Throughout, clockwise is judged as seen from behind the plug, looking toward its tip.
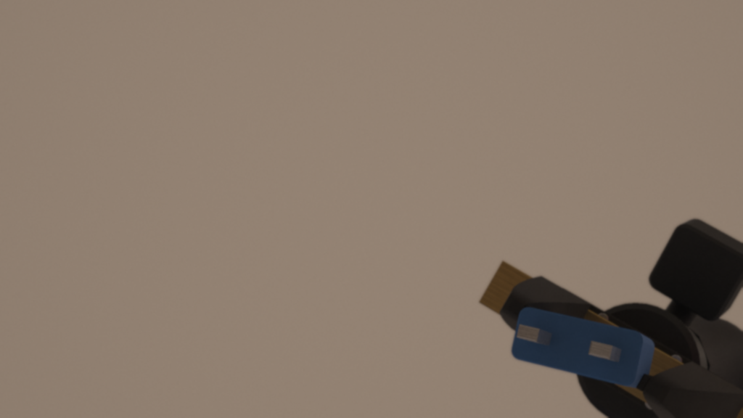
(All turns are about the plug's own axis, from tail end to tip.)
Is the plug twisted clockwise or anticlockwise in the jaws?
Clockwise
